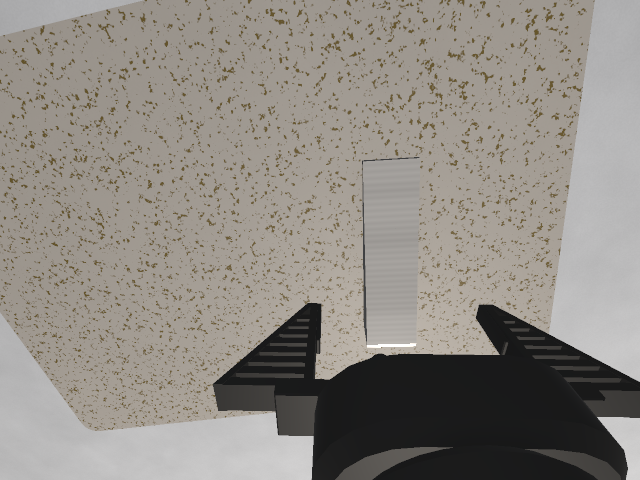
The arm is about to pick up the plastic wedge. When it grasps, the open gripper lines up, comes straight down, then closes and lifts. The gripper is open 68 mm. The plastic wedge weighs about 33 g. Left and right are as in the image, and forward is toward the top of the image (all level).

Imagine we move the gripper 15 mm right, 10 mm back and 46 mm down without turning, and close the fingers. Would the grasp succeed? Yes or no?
Yes
